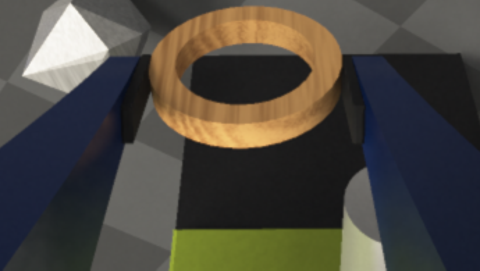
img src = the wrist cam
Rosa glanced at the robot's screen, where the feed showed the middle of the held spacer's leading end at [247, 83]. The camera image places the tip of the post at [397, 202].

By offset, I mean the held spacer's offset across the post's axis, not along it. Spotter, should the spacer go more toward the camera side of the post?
No
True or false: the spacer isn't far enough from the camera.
True
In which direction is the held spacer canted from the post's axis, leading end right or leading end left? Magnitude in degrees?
Right, 3°
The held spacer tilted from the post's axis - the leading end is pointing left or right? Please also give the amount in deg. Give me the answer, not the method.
Right, 3°
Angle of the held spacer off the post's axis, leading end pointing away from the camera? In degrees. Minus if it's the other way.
-5
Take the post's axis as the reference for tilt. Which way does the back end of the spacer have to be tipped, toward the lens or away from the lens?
Toward the lens
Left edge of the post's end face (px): [344, 198]
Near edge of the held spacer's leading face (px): [235, 149]
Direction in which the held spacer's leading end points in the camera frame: [0.05, 0.88, 0.48]
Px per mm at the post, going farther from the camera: 4.4
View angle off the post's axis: 40°
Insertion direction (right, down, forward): [0.01, 0.83, 0.56]
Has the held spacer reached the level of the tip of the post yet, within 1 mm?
No
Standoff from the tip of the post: 31.9 mm
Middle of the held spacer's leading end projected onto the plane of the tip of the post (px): [251, 212]
